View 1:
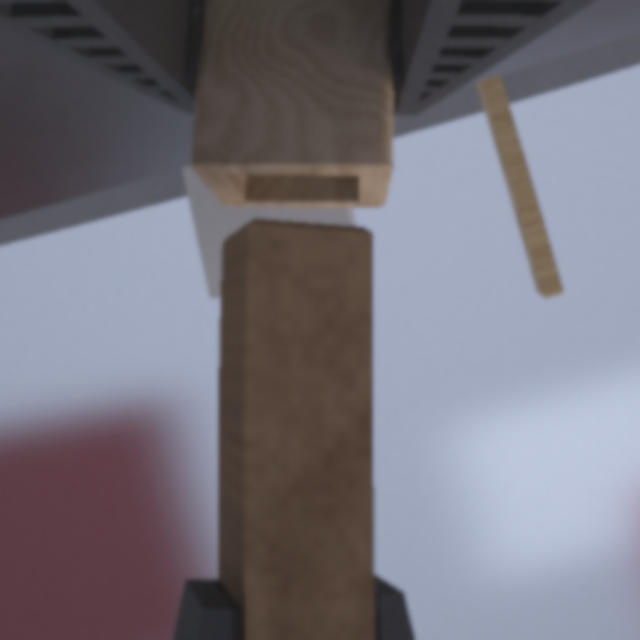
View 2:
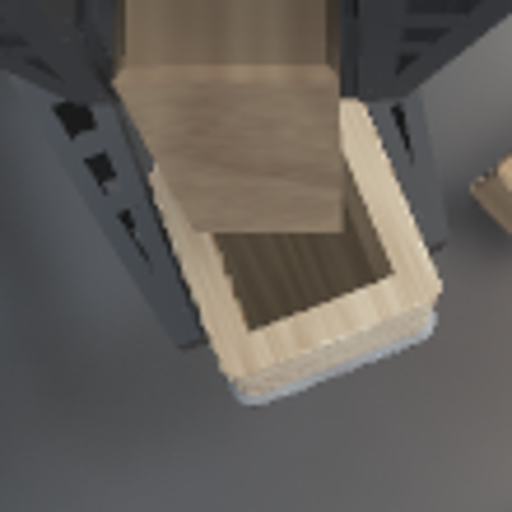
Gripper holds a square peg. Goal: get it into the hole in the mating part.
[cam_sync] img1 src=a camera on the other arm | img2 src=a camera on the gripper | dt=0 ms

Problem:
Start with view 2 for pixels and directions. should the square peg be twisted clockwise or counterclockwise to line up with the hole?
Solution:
counterclockwise
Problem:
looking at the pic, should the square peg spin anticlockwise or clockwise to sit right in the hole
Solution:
anticlockwise
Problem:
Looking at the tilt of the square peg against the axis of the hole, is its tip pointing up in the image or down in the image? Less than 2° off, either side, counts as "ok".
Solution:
ok
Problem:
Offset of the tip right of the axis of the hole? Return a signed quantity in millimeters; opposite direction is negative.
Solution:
-3.2
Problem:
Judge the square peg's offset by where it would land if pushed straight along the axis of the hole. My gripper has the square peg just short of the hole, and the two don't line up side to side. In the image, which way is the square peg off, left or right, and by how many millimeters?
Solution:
Left, 3.2 mm
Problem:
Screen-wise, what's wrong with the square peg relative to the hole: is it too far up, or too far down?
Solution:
It's too far up on the screen.
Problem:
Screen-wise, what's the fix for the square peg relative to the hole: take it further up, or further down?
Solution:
Take it further down on the screen.
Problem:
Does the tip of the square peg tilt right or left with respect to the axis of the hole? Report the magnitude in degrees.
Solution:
0°
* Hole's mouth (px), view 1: [297, 189]
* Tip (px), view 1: [293, 231]
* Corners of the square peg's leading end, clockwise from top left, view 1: [230, 234], [254, 218], [363, 226], [326, 241]
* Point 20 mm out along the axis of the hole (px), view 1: [295, 296]
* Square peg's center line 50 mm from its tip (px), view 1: [291, 519]
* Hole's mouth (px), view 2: [292, 232]
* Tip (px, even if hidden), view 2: [268, 162]
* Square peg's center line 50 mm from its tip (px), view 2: [245, 60]
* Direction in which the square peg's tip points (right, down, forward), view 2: [-0.03, 0.33, 0.94]
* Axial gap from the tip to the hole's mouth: 9.4 mm
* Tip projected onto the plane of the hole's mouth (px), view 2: [271, 176]
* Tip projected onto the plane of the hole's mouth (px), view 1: [294, 178]
